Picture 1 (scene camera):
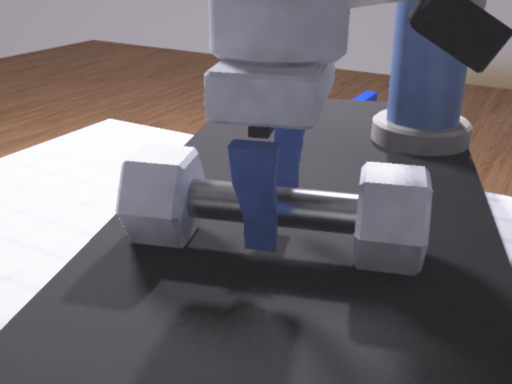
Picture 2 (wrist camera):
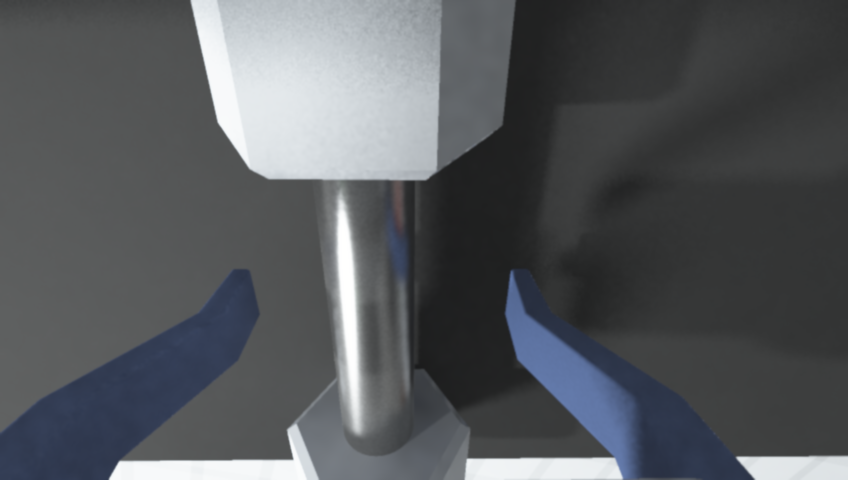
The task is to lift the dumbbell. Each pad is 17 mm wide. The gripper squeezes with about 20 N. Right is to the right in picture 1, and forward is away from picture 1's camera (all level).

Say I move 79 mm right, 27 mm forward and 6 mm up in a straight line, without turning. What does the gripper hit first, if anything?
The dumbbell
